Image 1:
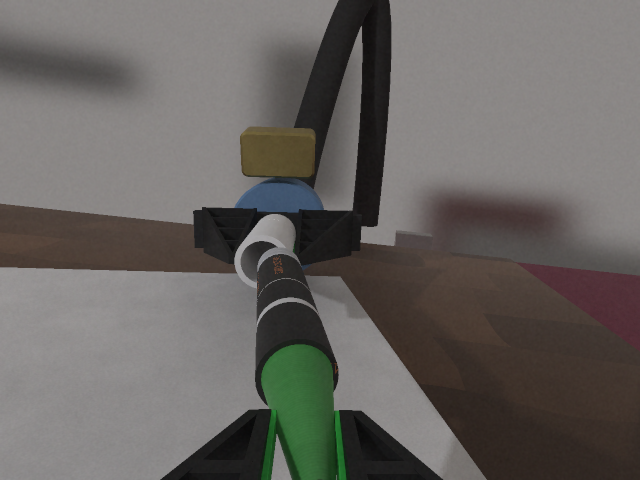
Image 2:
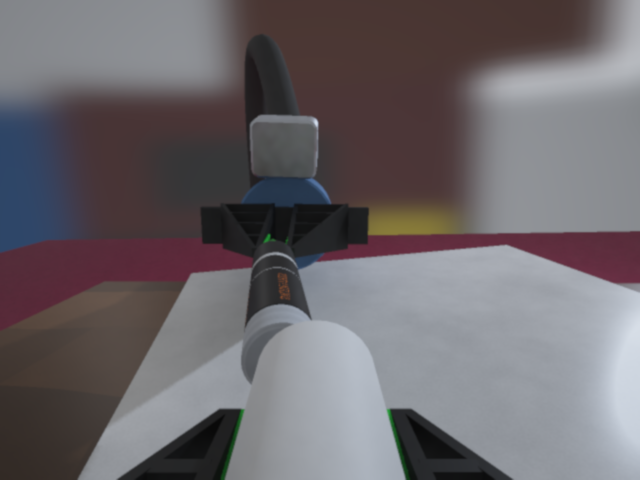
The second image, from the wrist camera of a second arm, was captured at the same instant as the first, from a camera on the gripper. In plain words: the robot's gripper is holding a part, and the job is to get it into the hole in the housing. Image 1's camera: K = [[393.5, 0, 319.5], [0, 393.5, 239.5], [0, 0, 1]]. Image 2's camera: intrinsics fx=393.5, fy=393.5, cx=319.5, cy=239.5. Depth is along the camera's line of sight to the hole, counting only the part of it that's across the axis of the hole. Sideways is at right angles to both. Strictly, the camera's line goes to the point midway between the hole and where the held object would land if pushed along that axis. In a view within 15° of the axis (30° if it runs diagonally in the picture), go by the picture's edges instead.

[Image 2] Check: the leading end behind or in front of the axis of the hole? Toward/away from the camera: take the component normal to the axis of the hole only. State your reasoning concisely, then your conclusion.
Image 2: leading end at [281, 362], hole at [315, 375]
Image 1: leading end at [278, 267], hole at [262, 262]
Let g be the gap along the axis, d the offset away from image 2's camera, and s the offset to the right in image 2
s ≈ -7.6 mm
In image 2 it looks 2.9 mm out along the axis: 0.52 g - 0.85 d - 0.07 s = 2.9
In image 1 it looks -0.9 mm out along the axis: 0.29 g + 0.84 d + 0.45 s = -0.9
Solving: g = 6.0 mm, d = 0.9 mm
Final answer: behind
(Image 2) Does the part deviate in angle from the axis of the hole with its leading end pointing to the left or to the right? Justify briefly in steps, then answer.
Leading end at [281, 362]
50 mm back along its center line: [276, 288]
If it were straight, that would be at [294, 287]
The difference has a component of 18.0 px to the left
At about 2.88 px/mm, that's 18.0 / 2.88 = 6.2 mm
Its rear end leans asin(6.2 / 50) = 7° that way, so its leading end points to the right
Final answer: right
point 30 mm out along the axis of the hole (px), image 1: [252, 284]
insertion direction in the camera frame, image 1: [-0.02, -0.21, 0.98]
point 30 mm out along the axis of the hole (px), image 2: [316, 317]
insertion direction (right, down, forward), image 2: [0.01, 0.21, -0.98]
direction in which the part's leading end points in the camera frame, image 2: [0.13, 0.21, -0.97]
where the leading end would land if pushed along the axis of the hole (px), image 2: [279, 376]
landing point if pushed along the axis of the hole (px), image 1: [280, 263]
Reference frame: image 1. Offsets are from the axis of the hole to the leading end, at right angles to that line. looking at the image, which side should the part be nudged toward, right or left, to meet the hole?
left
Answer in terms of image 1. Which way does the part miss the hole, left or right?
right
